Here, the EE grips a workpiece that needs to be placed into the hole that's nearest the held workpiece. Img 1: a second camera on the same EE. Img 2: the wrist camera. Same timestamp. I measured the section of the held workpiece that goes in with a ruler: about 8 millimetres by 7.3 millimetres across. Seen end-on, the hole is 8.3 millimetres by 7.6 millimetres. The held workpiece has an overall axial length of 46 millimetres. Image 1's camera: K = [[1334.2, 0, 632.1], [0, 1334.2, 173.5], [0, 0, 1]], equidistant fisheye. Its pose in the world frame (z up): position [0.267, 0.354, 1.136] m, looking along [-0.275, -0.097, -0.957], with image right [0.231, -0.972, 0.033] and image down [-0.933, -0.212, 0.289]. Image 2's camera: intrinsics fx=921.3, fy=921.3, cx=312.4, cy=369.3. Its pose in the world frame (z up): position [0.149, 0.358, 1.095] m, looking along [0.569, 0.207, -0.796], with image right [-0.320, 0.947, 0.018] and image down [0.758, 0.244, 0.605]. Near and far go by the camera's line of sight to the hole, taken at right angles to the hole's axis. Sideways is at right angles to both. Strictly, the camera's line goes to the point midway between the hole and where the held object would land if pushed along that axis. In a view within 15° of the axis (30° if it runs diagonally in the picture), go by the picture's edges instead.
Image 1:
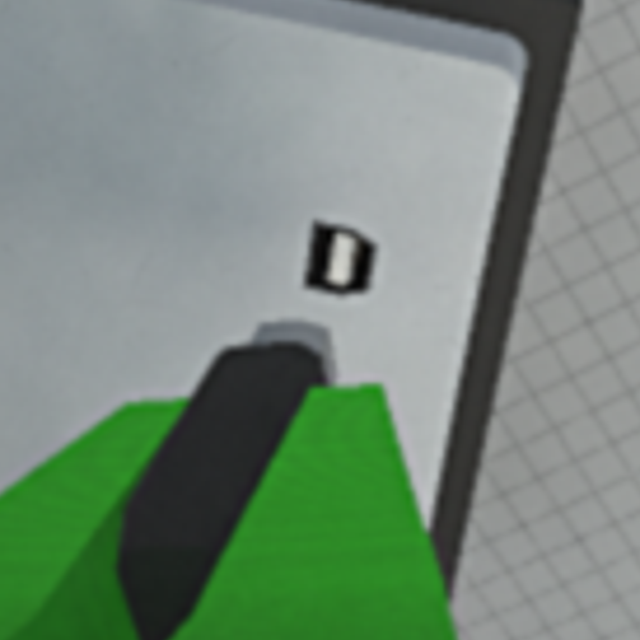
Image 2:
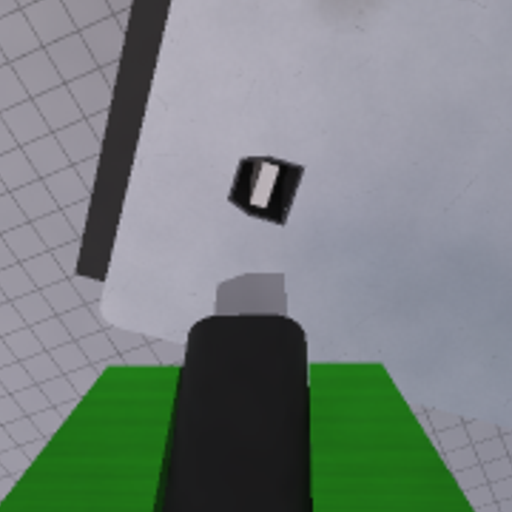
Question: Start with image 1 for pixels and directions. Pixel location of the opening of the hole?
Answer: (340, 261)
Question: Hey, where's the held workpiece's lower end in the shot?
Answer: (301, 353)
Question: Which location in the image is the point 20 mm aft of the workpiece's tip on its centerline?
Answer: (258, 443)
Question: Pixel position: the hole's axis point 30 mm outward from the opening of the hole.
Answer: (291, 362)
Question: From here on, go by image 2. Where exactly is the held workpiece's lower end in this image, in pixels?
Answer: (252, 303)
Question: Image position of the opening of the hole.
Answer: (264, 188)
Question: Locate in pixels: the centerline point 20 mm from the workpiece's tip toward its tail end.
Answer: (246, 420)
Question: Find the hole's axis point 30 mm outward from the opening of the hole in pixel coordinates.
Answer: (257, 311)
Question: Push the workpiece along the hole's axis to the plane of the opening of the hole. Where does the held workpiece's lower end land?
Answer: (259, 189)
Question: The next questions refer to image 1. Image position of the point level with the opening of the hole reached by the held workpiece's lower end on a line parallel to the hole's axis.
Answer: (345, 260)
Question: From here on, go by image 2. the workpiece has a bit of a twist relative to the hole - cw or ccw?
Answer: ccw
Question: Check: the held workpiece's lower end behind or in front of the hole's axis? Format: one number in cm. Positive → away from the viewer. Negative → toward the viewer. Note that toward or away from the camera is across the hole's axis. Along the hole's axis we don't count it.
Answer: 0.02
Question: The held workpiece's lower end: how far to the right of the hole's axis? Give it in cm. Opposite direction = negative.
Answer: -0.06
